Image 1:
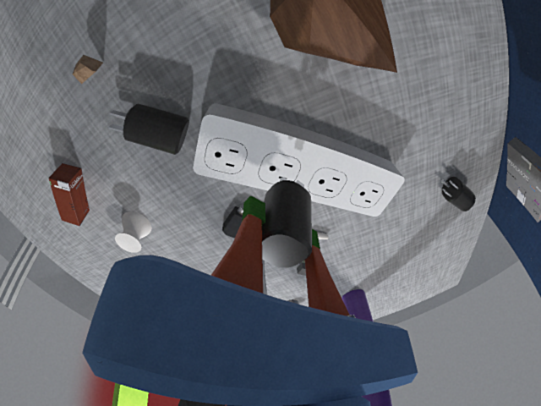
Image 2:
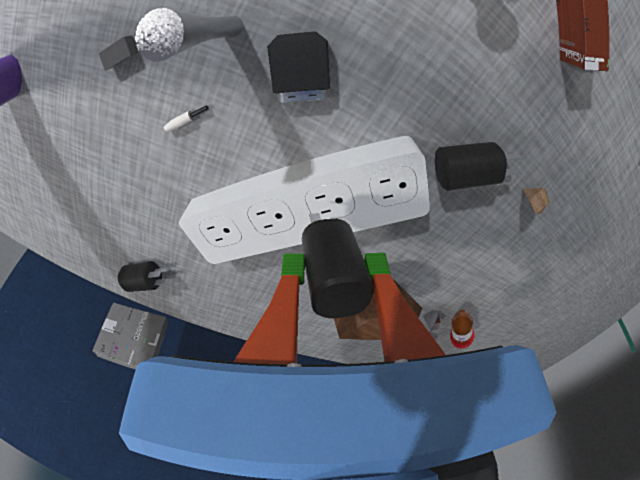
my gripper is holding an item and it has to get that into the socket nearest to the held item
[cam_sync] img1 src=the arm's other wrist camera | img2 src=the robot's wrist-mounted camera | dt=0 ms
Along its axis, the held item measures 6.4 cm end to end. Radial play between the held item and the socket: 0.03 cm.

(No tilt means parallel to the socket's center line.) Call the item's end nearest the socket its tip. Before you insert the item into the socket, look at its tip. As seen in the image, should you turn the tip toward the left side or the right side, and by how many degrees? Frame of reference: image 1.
The left side, 9 degrees
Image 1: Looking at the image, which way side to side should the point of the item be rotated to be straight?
Left
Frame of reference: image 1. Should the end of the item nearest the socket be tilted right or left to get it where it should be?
left
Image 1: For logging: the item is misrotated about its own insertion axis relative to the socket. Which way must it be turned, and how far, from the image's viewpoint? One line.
counterclockwise 18 degrees
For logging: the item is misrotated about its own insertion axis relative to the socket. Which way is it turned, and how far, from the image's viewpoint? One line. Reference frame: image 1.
clockwise 18 degrees
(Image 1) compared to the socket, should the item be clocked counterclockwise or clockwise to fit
counterclockwise
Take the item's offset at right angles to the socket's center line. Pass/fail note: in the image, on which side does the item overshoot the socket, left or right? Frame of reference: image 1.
Right
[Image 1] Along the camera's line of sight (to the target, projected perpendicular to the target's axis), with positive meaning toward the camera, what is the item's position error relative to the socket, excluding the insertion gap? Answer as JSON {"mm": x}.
{"mm": -2.2}
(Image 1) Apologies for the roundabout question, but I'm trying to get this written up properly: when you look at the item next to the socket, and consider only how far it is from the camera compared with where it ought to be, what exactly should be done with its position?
Move it closer to the camera
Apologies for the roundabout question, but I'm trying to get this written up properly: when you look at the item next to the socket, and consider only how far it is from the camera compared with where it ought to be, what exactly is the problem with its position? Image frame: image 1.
It's too far from the camera
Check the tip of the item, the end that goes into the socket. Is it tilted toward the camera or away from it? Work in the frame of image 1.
Away from it
